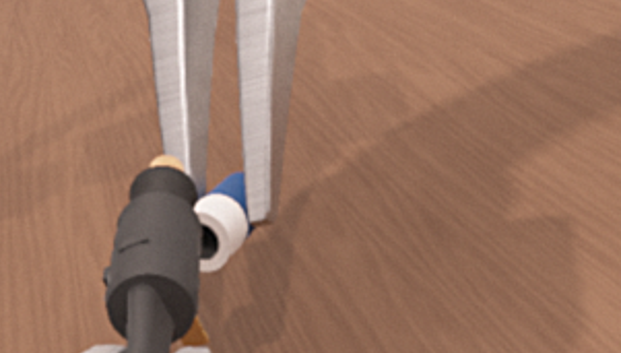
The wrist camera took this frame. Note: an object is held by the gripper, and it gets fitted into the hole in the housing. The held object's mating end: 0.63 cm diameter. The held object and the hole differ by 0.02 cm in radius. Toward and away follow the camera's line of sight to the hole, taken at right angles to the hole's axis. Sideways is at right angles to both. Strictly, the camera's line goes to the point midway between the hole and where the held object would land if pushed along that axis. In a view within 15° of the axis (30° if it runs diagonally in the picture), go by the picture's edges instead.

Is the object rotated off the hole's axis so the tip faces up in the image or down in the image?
Up

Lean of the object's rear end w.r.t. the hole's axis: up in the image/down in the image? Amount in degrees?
22.0° down

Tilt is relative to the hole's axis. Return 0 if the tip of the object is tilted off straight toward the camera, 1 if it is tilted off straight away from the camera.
1

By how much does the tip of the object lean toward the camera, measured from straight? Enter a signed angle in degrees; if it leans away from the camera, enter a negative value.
-7.4°

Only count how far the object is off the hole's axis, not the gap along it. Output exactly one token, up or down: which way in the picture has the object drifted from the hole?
up

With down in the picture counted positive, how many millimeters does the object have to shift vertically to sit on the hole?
13.4 mm

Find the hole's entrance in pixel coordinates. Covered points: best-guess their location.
[201, 241]

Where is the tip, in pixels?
[166, 171]

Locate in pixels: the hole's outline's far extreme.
[190, 251]

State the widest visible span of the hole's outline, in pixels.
36

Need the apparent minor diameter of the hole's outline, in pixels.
31

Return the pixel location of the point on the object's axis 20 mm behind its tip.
[158, 238]

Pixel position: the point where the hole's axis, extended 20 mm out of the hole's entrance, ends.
[156, 287]

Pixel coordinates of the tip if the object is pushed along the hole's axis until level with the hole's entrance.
[188, 155]

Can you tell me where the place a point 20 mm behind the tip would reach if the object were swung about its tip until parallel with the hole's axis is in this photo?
[113, 212]

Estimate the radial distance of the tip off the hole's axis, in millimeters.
16.2
